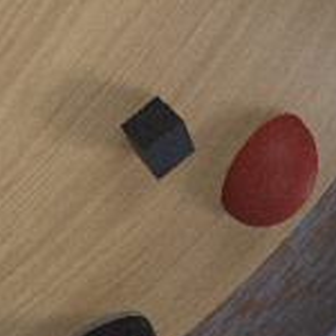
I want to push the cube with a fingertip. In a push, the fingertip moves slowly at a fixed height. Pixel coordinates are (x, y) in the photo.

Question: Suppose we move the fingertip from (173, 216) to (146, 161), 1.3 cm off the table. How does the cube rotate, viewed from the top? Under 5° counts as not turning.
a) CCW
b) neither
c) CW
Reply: c
